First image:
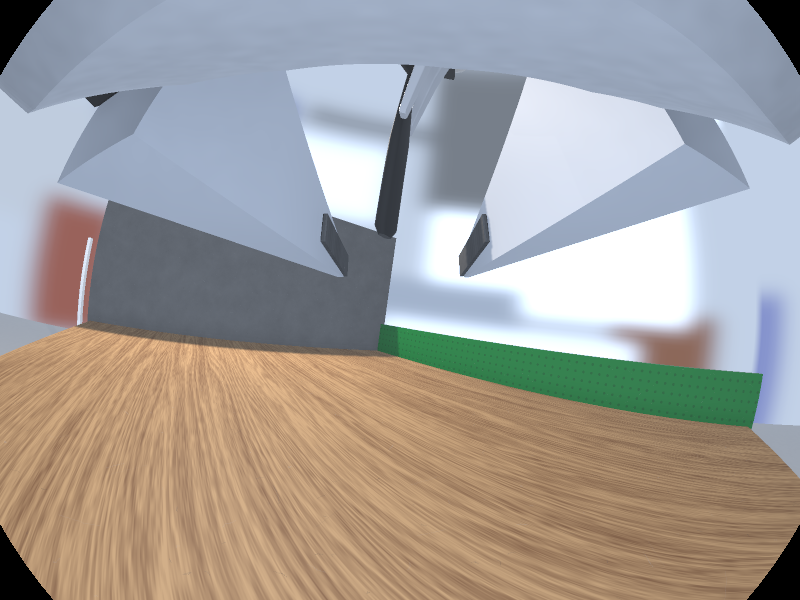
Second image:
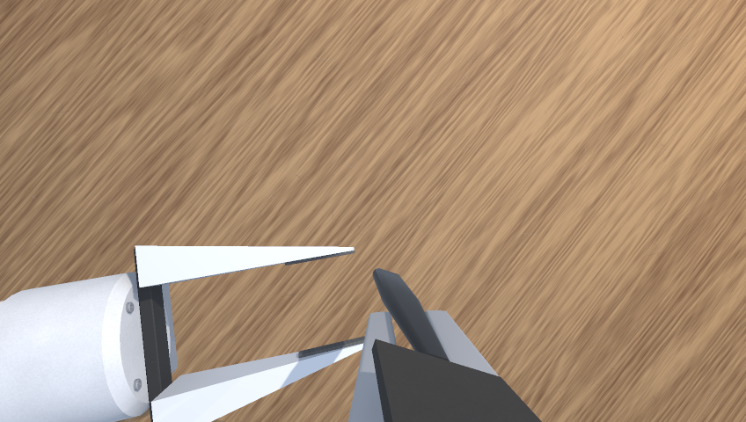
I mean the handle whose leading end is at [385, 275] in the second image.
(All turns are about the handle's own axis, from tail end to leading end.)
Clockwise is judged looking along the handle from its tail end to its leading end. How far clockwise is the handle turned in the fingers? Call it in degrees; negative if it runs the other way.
19.3
